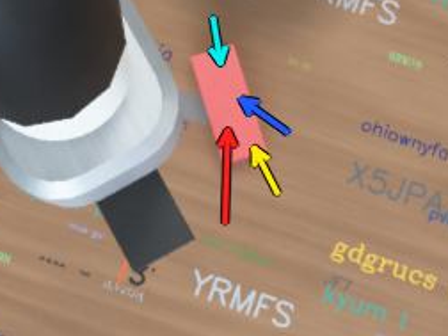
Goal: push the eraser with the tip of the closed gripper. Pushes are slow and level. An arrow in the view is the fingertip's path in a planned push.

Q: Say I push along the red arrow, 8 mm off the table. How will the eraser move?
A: It slides along with almost no turn.
